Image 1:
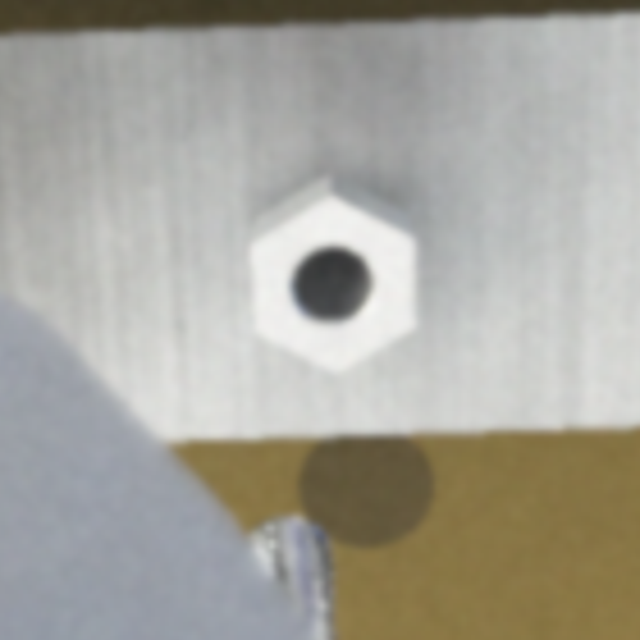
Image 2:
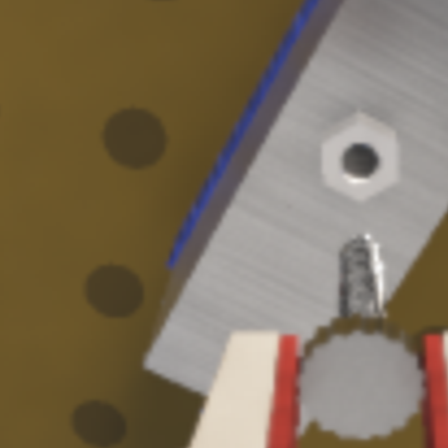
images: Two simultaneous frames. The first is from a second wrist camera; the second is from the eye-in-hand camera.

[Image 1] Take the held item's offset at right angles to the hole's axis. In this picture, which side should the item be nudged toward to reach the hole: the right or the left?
It should be nudged toward the right.

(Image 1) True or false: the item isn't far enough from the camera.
False
